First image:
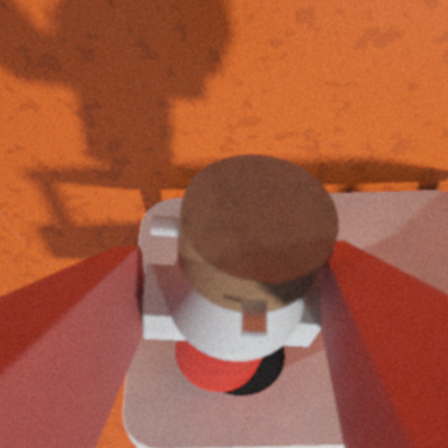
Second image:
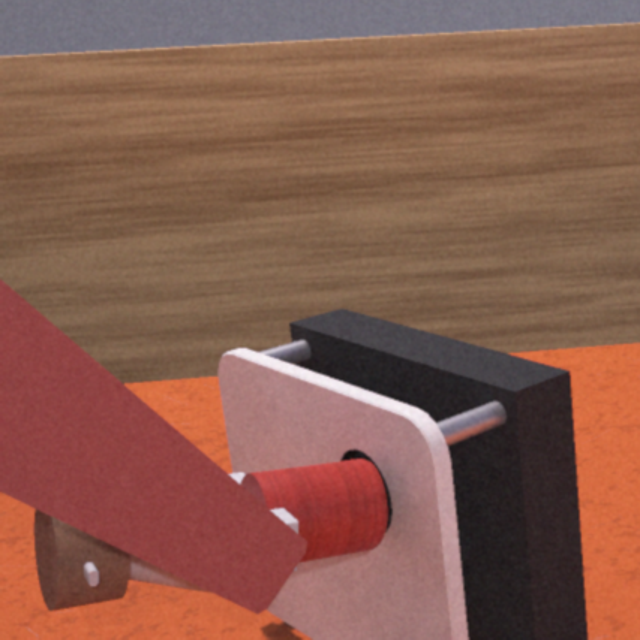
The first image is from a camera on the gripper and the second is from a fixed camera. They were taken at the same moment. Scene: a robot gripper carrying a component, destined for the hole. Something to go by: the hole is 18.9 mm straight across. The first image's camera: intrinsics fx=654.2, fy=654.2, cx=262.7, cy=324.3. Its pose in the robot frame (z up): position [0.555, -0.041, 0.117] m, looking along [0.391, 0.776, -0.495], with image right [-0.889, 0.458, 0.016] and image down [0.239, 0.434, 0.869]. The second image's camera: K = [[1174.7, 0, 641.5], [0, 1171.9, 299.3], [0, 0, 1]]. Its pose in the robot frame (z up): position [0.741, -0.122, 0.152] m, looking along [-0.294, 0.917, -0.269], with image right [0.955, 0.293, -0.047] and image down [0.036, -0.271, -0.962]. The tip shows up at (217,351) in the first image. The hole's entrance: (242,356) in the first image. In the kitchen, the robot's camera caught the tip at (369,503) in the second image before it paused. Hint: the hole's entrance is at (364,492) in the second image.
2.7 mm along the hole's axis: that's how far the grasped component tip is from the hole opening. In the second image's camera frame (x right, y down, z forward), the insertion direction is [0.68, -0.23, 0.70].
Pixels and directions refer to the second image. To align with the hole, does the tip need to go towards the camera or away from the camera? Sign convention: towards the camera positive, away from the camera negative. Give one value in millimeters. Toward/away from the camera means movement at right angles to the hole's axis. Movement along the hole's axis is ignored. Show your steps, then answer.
The second image: tip at (369,503), hole at (364,492)
The first image: tip at (217,351), hole at (242,356)
Let g be the gap along the axis, d the offset away from the second image's camera, and s the offset downward in the second image
s ≈ 2.5 mm
In the second image it looks 0.1 mm out along the axis: 0.88 g + 0.48 d = 0.1
In the first image it looks -5.3 mm across the axis (right is positive): 0.93 d - 0.37 s = -5.3
Solving: g = 2.7 mm, d = -4.7 mm
So: -4.7
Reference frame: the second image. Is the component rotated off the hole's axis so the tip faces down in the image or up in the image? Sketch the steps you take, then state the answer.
Tip at (369,503)
50 mm back along its center line: (101,544)
If it were straight, that would be at (124,605)
The difference has a component of 65.5 px up in the image
At about 5.75 px/mm, that's 65.5 / 5.75 = 11.4 mm
Its rear end leans asin(11.4 / 50) = 13° that way, so its tip points down in the image
So: down
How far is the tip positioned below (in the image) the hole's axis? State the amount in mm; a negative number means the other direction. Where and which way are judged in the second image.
2.5
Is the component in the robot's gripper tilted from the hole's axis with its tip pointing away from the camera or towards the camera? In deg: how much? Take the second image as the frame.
towards, 5°
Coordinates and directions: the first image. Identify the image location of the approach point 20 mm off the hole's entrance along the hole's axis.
(237,310)
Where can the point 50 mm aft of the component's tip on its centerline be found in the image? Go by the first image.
(251,246)
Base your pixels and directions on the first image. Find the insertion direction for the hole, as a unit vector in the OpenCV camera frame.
[0.03, 0.49, 0.87]
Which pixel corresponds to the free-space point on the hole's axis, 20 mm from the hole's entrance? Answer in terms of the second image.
(278,527)
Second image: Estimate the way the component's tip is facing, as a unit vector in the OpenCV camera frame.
[0.80, -0.04, 0.60]
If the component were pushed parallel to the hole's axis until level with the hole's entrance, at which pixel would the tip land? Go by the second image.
(380,499)
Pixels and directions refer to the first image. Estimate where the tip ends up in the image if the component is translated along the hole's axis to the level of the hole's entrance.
(218,357)
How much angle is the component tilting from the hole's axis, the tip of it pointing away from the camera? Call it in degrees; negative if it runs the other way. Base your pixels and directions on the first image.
11
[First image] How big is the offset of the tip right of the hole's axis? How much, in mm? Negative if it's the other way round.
-5.3
